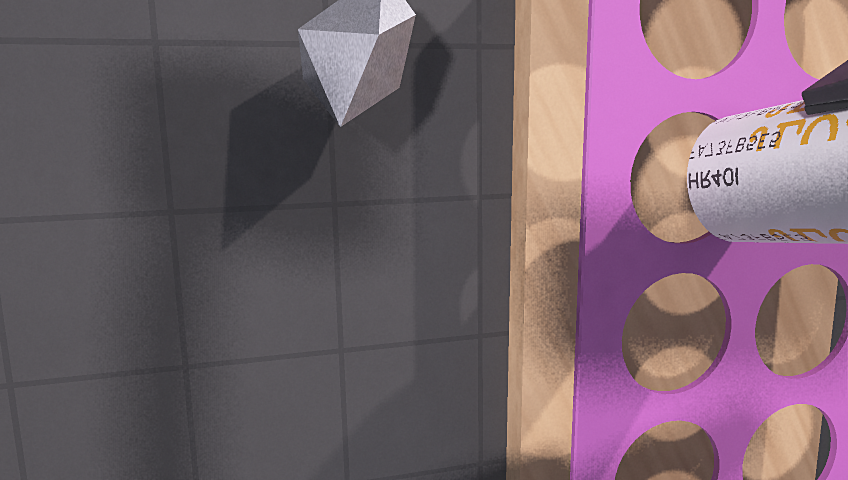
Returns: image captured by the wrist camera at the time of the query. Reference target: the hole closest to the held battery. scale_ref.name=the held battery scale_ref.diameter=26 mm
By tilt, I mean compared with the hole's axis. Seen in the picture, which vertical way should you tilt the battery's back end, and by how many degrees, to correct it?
Down, 9°
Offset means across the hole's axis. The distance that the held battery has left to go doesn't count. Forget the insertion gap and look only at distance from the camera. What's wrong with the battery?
Too far from the camera.
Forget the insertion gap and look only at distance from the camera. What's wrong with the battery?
Too far from the camera.
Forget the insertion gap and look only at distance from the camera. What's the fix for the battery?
Move it toward the camera.
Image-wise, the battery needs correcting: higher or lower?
Lower
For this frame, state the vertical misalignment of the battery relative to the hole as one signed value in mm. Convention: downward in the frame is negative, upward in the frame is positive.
+0.8 mm
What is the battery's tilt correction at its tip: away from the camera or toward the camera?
The tip needs 6° away from the camera.
